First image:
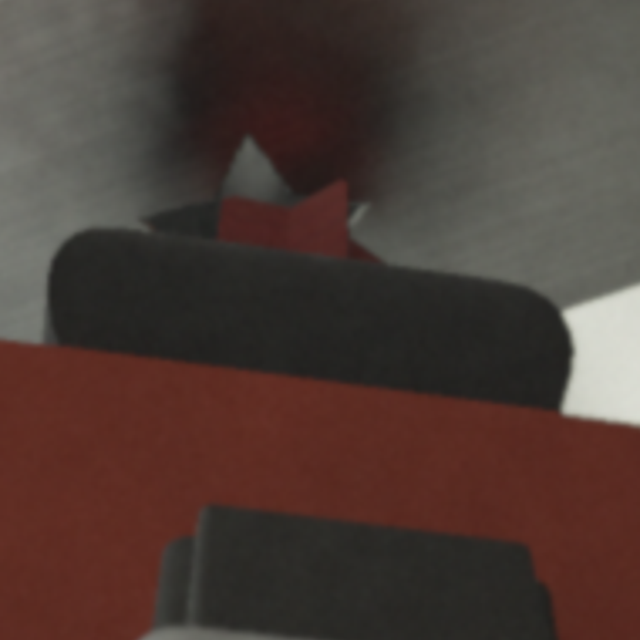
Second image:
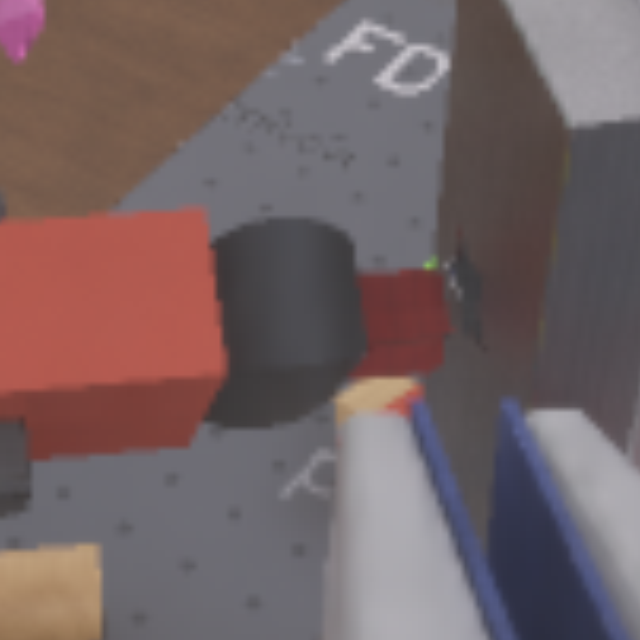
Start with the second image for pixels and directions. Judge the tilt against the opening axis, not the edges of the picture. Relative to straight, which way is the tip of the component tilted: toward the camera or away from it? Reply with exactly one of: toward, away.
away
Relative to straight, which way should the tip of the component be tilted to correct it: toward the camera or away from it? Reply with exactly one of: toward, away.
toward
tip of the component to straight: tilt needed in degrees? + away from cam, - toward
-2°
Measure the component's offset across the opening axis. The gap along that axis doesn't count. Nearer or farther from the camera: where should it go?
nearer
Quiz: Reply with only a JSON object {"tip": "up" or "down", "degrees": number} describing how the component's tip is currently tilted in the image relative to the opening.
{"tip": "down", "degrees": 4}
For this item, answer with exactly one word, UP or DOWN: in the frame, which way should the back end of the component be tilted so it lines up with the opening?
DOWN
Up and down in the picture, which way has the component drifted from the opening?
Down
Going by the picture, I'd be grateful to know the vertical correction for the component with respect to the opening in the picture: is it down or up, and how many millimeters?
Up, 3 mm
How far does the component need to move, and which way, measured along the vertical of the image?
3 mm toward the top
